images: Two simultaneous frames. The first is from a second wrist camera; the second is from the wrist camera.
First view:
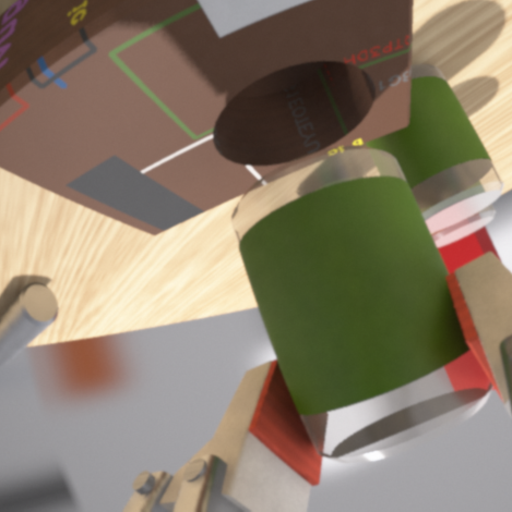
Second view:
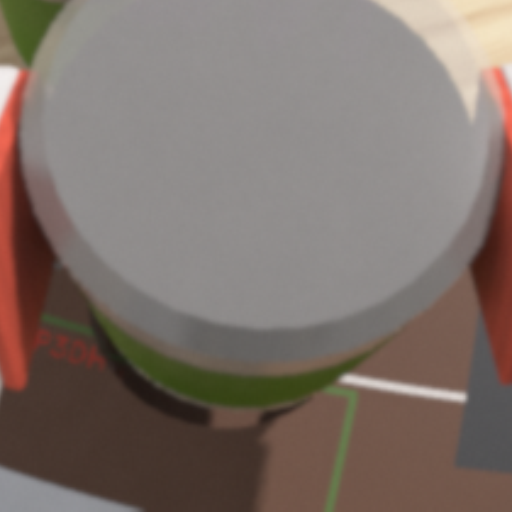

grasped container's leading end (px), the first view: [313, 190]
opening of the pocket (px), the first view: [296, 120]
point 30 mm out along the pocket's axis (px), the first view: [345, 244]
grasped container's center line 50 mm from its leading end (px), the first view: [409, 423]
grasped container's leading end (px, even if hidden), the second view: [243, 268]
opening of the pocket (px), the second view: [224, 295]
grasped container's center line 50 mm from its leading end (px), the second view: [268, 107]
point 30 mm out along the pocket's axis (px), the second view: [228, 239]
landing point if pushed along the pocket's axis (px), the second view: [239, 296]
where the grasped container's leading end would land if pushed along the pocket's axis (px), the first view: [288, 124]
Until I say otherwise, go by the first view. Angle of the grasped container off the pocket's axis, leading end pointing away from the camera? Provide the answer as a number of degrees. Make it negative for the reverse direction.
0
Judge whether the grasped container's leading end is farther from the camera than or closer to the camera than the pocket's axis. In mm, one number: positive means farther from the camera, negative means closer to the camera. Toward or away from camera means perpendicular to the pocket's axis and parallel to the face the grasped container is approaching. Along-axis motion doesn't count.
0.6
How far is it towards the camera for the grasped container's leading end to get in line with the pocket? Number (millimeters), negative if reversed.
0.6
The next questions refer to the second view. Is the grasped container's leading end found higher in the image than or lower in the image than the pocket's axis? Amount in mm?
0.0 mm
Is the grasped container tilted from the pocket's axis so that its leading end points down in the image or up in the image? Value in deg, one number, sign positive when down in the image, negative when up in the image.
0
